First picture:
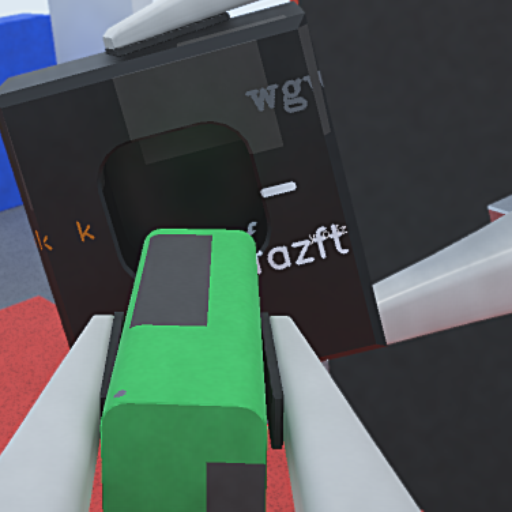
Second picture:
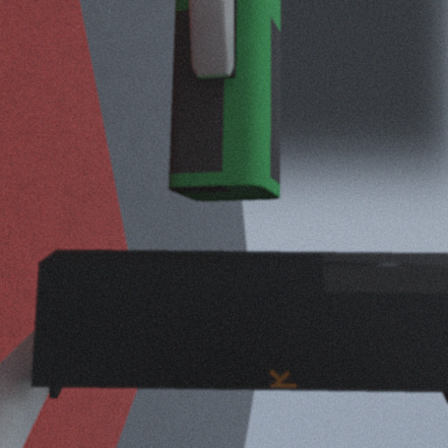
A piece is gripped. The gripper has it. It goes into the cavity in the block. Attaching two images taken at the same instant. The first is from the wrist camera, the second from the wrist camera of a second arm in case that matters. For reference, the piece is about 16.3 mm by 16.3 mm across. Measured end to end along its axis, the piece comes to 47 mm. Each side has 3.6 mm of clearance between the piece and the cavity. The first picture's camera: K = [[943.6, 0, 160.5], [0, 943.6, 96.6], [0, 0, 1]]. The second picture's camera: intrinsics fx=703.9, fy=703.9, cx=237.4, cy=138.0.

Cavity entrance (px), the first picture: x=184, y=206
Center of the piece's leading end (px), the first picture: x=199, y=281
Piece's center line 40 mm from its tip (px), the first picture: x=186, y=438
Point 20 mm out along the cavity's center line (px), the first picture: x=183, y=254
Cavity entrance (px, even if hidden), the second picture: x=275, y=255
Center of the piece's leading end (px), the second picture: x=226, y=194
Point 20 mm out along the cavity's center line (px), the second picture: x=275, y=137
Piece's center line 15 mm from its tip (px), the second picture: x=227, y=108
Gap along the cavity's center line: 10.1 mm
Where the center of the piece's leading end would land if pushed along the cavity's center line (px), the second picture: x=225, y=254
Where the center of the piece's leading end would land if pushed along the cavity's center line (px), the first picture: x=199, y=255
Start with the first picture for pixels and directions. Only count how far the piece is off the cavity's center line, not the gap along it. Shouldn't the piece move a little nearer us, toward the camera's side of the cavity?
Yes
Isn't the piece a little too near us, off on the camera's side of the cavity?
No
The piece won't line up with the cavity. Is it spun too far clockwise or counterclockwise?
It's spun 15° too far clockwise.
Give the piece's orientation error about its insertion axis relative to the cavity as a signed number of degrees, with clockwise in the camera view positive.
15°
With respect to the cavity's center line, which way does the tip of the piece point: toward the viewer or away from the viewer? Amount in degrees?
0°
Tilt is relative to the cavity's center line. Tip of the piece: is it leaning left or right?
Right.
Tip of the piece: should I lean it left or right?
Left.
